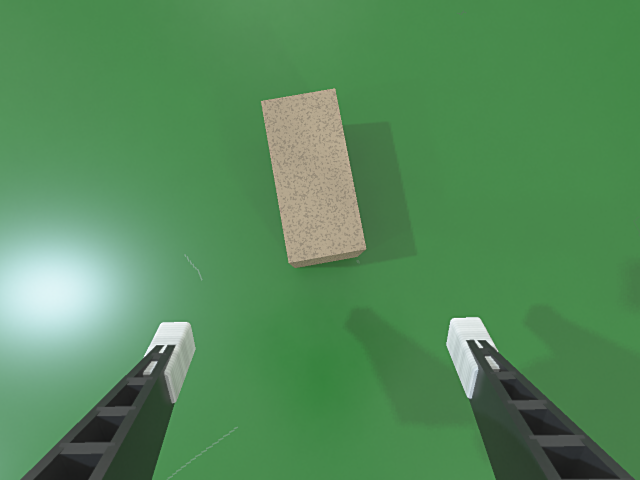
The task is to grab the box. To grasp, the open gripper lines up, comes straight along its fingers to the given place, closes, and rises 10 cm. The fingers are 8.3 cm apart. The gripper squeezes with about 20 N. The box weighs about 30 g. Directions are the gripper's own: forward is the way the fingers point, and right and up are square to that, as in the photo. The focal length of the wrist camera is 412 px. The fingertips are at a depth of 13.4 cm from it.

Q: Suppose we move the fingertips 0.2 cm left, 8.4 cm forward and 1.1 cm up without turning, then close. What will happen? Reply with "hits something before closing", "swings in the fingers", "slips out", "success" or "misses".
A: success

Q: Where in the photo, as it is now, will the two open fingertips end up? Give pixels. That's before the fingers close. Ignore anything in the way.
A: (231, 203) and (399, 201)

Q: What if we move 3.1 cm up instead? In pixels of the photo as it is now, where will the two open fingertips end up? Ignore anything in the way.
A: (176, 254) and (462, 249)

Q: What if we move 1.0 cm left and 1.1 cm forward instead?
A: (173, 315) and (411, 312)
